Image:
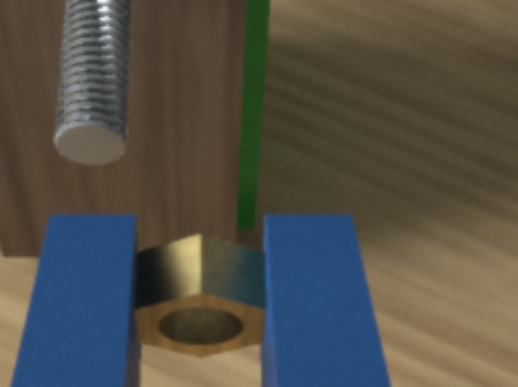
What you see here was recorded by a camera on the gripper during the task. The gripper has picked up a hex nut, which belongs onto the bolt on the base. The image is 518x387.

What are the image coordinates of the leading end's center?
(200, 267)
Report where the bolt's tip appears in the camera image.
(90, 145)
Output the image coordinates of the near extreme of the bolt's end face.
(89, 124)
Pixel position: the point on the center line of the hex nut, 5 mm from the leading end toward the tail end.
(200, 325)
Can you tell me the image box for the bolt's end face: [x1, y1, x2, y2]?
[54, 124, 126, 166]
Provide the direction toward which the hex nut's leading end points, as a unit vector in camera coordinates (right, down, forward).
[0.00, -0.88, 0.47]
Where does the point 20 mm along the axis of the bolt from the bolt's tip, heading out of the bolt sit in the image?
(74, 371)
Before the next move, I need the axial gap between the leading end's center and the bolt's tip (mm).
10.6 mm
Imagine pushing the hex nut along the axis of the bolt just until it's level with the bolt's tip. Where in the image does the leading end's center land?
(202, 153)
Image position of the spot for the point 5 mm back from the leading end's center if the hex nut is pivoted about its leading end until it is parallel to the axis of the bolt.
(199, 325)
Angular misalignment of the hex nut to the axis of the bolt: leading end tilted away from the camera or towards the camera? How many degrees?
towards, 1°
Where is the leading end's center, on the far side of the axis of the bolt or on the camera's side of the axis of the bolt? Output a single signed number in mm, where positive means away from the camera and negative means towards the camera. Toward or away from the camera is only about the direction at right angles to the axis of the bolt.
+0.4
